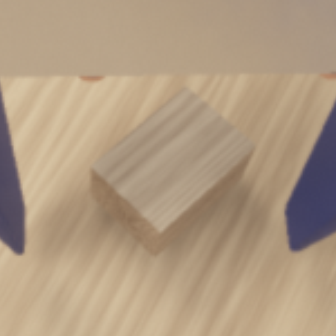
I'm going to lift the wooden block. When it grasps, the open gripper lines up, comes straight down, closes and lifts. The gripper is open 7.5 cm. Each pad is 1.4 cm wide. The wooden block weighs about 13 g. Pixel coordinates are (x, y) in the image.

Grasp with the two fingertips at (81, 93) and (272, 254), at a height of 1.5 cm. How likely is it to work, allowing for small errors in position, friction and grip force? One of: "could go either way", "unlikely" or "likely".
likely
